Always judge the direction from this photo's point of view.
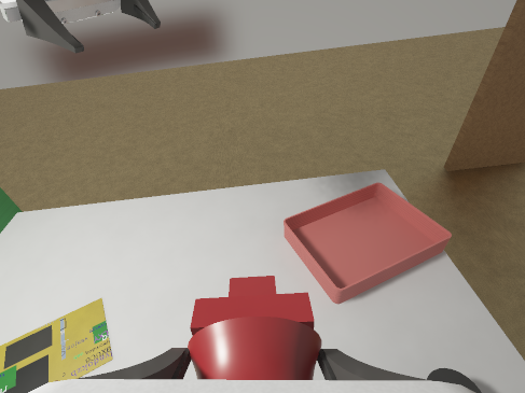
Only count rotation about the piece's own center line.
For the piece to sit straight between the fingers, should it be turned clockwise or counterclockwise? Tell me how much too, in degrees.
4° clockwise
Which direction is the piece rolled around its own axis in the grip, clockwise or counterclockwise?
counterclockwise
